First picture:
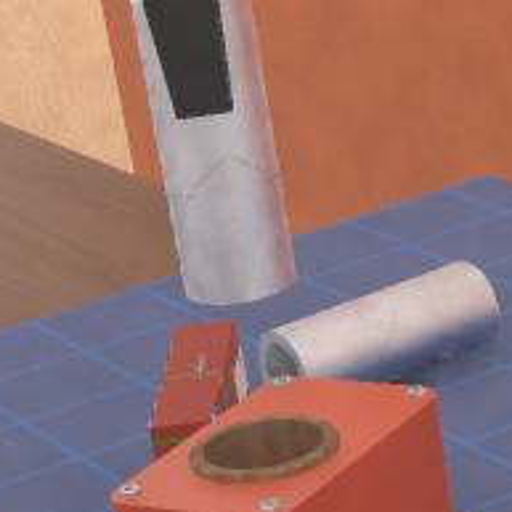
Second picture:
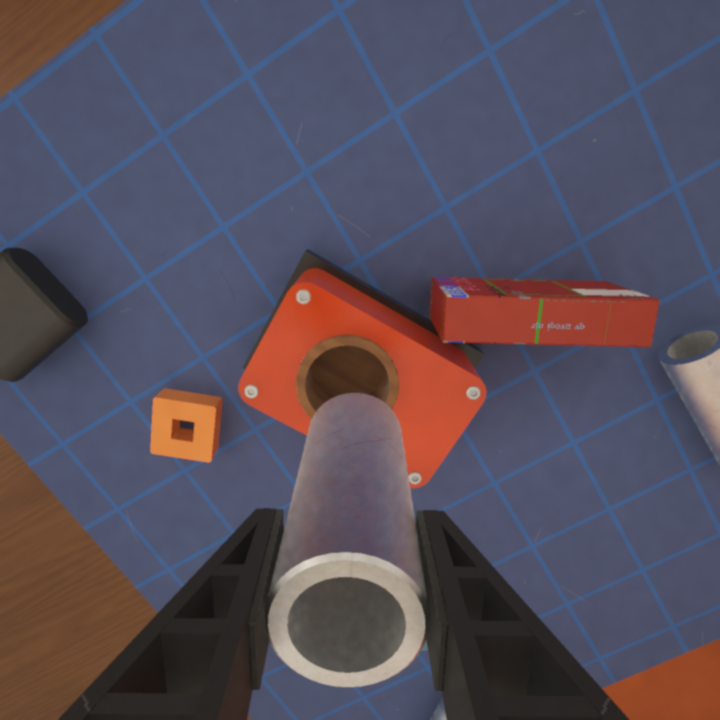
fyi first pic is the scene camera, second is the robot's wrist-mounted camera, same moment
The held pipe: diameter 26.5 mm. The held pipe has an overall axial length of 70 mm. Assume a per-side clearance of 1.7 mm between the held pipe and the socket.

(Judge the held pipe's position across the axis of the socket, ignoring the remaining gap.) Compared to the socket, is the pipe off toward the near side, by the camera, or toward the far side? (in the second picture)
Toward the far side, 0.8 mm.

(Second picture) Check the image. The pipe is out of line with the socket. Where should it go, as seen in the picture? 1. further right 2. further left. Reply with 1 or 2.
2

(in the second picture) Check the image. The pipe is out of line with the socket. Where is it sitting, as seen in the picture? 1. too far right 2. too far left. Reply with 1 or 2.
1

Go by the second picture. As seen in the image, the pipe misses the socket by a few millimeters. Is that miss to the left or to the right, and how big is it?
To the right, 3.5 mm
